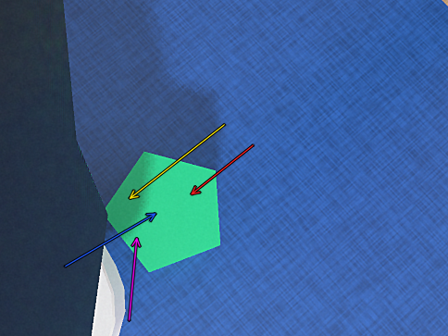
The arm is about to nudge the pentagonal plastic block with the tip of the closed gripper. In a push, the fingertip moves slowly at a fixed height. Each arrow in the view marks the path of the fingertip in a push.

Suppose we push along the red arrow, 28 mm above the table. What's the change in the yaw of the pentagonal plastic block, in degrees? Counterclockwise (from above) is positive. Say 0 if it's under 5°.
0
